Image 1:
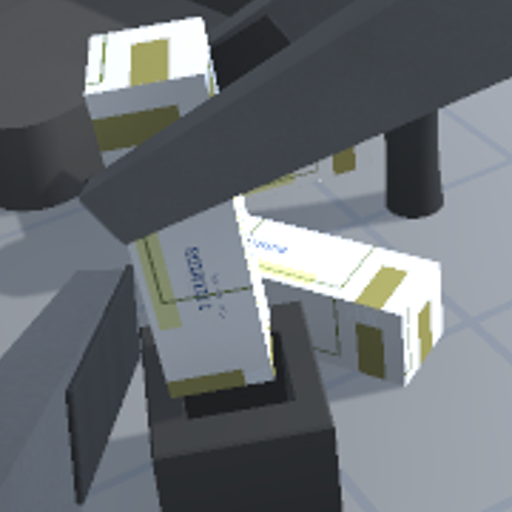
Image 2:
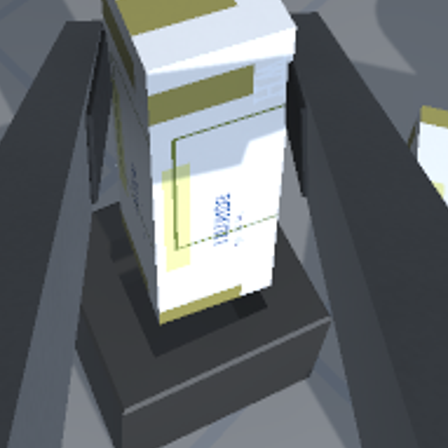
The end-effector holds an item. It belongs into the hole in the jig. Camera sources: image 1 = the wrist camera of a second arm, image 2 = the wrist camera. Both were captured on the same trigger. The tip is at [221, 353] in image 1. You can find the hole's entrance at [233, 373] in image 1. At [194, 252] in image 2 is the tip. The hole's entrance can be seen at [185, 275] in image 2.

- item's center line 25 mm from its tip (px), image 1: [195, 250]
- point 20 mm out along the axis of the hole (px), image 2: [191, 221]
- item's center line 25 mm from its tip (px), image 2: [194, 170]
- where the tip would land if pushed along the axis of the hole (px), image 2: [193, 260]
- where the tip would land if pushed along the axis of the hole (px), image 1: [223, 367]
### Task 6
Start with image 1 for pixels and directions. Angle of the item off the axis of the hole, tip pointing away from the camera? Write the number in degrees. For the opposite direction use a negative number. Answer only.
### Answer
1.5
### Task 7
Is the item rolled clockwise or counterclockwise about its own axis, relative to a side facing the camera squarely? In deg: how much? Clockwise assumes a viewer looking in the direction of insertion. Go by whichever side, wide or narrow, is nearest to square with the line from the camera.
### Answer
7.9° clockwise
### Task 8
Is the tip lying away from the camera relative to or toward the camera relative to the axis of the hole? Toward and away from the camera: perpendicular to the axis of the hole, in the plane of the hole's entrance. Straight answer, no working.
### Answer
away
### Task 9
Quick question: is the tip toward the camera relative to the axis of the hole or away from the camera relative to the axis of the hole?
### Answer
away
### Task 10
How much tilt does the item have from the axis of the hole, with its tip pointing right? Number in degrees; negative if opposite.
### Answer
4.7
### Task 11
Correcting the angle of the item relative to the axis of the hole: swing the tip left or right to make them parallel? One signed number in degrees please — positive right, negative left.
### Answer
-4.7
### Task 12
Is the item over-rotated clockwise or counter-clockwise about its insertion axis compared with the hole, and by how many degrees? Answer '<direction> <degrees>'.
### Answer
clockwise 4.9
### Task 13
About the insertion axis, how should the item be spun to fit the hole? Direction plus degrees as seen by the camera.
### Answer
CCW 4.9°
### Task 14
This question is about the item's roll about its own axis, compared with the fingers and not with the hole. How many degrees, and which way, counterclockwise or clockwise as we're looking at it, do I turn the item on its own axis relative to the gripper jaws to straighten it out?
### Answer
19.0 degrees clockwise
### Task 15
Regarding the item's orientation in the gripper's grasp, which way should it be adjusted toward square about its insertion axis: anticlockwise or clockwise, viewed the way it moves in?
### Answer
Clockwise
